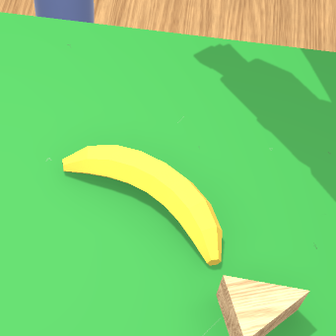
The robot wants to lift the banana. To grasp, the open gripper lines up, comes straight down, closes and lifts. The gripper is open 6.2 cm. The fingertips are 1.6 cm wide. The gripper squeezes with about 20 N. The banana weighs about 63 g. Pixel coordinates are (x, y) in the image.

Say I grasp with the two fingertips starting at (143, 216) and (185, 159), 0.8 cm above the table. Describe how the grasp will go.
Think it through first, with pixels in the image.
Way in: clear.
The fingers overlap it by 1.8 cm from their tips.
Width at the pads: 3.1 cm
Once gripped, the pads press on it head-on.
Weight: about 63 g
Center of mass: (153, 186), 0.7 cm horizontally from the middle of where it's gripped
The pads can hold that.
Answer: It's held firmly, and lifts cleanly.
